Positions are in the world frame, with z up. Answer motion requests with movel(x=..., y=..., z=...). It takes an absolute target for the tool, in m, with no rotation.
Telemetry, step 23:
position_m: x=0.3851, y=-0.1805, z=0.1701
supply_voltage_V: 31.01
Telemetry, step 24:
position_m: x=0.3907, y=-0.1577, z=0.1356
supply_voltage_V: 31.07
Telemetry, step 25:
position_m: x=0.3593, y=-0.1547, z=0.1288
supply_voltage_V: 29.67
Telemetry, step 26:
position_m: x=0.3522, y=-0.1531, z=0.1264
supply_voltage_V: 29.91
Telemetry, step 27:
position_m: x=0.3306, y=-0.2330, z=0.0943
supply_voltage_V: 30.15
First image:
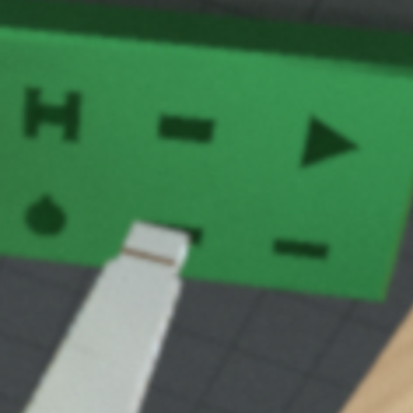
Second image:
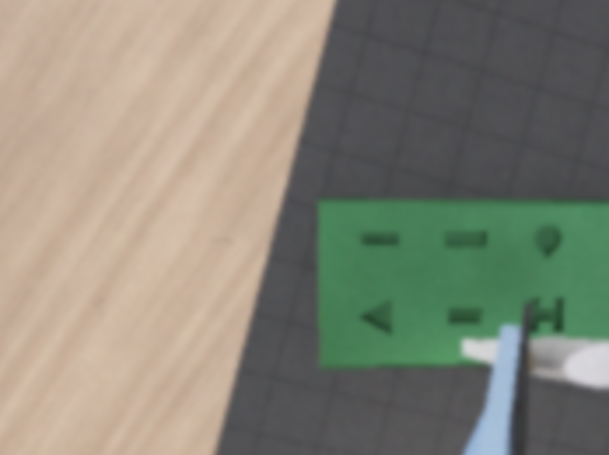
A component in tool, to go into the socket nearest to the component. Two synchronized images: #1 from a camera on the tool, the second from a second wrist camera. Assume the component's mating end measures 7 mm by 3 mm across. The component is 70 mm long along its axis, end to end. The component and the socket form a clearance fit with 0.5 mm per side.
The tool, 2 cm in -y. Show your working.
Now at x=0.3306, y=-0.2330, z=0.0943
Move by x=0.0000, y=-0.0200, z=0.0000
x: 0.3306 + 0.0000 = 0.3306
y: -0.2330 - 0.0200 = -0.2530
z: 0.0943 + 0.0000 = 0.0943
So: movel(x=0.3306, y=-0.2530, z=0.0943)
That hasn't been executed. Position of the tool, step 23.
x=0.3851, y=-0.1805, z=0.1701
